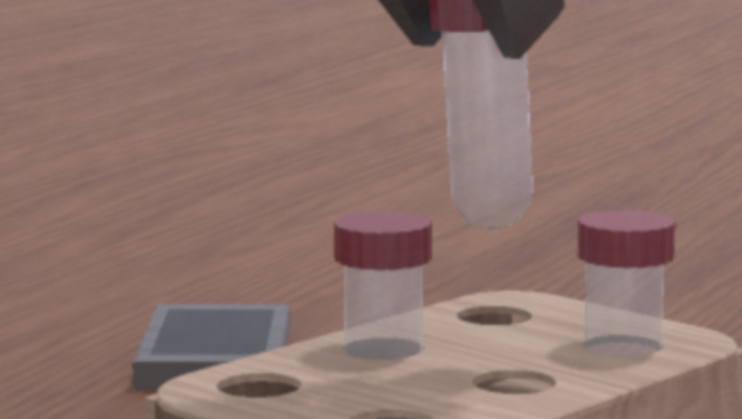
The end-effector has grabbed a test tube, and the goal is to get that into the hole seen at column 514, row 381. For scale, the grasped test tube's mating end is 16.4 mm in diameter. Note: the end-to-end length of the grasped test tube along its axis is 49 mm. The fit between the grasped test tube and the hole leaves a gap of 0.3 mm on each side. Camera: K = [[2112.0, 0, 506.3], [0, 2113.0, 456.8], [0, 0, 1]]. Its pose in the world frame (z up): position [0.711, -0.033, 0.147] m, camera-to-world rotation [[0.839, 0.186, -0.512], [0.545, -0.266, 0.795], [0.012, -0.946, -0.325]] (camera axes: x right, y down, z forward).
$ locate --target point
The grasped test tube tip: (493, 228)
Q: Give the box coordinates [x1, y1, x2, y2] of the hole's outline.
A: [472, 369, 556, 394]
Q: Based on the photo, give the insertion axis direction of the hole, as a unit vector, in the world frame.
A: [0.00, 0.00, -1.00]
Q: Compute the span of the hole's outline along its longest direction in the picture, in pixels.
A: 84 px
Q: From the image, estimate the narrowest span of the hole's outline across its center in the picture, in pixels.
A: 24 px
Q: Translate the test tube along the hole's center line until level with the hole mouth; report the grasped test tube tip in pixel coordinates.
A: (492, 364)
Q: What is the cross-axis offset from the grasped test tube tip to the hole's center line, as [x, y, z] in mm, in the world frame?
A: [10.4, -7.8, 0.0]
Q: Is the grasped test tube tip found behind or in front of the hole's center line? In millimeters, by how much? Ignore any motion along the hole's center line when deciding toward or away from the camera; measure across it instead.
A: behind, 12 mm
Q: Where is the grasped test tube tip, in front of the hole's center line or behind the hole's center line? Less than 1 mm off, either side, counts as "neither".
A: behind
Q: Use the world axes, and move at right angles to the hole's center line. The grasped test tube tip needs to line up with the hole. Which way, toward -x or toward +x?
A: +x
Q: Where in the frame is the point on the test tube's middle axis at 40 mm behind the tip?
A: (483, 28)
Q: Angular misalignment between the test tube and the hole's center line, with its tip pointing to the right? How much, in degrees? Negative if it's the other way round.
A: 3.5
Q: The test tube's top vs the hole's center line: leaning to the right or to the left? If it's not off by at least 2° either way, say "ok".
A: left
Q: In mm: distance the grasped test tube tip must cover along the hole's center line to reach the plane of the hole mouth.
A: 29 mm
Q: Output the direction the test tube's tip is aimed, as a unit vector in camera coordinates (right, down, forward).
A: [0.05, 0.94, 0.33]
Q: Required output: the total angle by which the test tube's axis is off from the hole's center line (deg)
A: 3.5°
